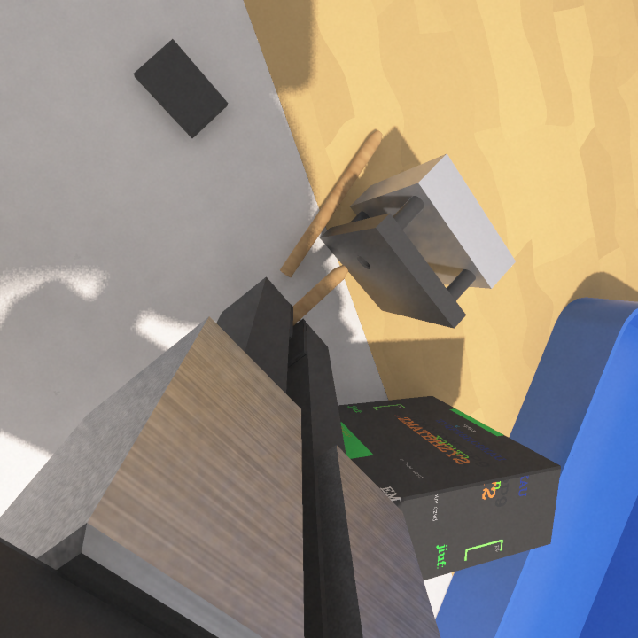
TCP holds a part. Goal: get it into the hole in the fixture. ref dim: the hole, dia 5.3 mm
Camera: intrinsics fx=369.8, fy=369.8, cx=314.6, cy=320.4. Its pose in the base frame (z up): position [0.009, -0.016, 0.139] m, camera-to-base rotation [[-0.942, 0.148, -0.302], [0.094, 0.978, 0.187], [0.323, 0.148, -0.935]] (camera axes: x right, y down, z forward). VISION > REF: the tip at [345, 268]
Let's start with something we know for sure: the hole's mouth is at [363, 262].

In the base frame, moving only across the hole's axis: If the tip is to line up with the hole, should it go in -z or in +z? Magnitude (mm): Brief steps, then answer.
Move right ≈ 3.2 mm, along [-0.58, 0.75, 0.31]
Move away from the camera ≈ -0.1 mm, along [-0.19, 0.24, -0.95]
z: 3.2 × 0.31 + -0.1 × -0.95 = 1.1 mm
So: 1.1 mm +z
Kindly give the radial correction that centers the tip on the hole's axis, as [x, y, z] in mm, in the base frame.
[-1.9, 2.4, 1.1]
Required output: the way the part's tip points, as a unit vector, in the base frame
[-0.82, -0.57, 0.04]
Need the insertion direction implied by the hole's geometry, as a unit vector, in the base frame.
[-0.79, -0.61, 0.00]
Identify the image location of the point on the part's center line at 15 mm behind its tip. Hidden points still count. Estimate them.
[313, 297]
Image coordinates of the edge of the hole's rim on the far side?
[361, 264]
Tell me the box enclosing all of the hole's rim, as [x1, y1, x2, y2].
[357, 257, 369, 268]
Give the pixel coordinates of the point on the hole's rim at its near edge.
[365, 260]
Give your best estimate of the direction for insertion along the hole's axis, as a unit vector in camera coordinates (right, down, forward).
[0.69, -0.72, 0.12]
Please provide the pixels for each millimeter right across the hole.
2.9
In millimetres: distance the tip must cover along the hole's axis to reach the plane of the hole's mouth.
6.0 mm
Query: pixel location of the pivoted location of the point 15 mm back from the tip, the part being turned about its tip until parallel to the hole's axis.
[315, 298]
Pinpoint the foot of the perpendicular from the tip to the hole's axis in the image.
[352, 274]
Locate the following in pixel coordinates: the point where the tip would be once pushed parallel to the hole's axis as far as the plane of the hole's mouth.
[356, 256]
